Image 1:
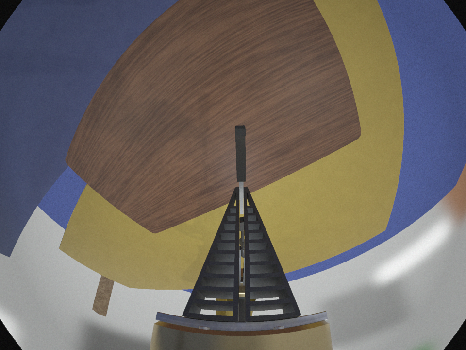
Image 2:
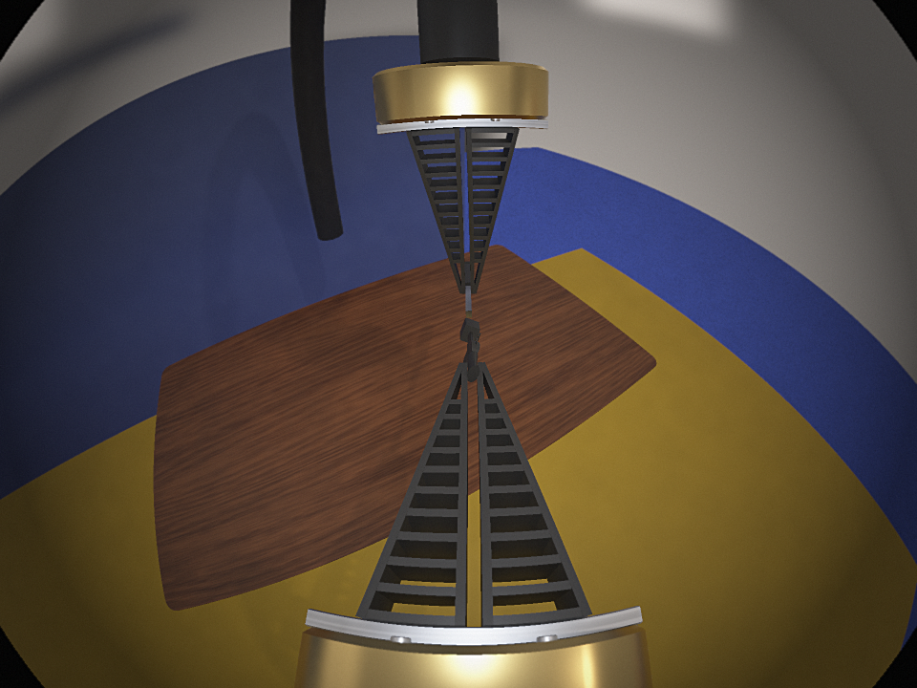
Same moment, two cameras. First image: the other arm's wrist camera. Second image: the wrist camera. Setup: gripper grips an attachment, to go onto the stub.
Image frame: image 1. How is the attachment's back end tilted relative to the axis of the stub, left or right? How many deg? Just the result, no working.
1.0° right
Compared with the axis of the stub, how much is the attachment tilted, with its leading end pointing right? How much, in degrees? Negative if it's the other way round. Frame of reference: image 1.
-1.0
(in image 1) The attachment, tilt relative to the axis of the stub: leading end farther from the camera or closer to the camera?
farther
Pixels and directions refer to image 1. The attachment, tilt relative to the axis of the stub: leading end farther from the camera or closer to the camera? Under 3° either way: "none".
farther
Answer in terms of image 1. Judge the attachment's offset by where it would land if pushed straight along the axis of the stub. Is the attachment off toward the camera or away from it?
away
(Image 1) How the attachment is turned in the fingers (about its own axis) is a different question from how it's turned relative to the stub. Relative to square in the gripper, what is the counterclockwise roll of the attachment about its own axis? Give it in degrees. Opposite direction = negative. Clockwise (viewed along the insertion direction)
-21.4
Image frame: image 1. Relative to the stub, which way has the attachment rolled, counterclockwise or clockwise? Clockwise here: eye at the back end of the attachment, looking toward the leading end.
clockwise
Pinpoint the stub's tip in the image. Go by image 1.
[241, 212]
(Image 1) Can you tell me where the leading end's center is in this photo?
[241, 219]
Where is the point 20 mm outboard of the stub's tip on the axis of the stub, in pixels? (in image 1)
[241, 225]
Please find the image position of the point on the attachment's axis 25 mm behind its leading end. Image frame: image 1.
[242, 236]
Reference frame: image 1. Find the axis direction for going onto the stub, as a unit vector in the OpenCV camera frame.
[-0.04, -0.87, -0.48]
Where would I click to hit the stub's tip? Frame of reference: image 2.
[468, 314]
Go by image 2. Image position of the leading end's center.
[469, 327]
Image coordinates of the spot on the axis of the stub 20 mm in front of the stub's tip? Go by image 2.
[469, 330]
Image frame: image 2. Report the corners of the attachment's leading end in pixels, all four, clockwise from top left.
[465, 317], [479, 321], [473, 336], [459, 332]
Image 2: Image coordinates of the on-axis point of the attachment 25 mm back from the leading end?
[470, 343]
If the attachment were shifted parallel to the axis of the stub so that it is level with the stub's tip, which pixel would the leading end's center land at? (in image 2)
[469, 317]
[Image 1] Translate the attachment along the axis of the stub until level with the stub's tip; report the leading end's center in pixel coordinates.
[241, 211]
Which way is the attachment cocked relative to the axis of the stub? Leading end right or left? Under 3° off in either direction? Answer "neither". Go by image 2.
neither
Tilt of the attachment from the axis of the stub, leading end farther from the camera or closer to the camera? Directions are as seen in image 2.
farther
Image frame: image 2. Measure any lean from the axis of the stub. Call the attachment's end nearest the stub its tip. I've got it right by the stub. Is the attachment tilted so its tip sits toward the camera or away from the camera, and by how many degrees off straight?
Tip away from the camera, 9.1°
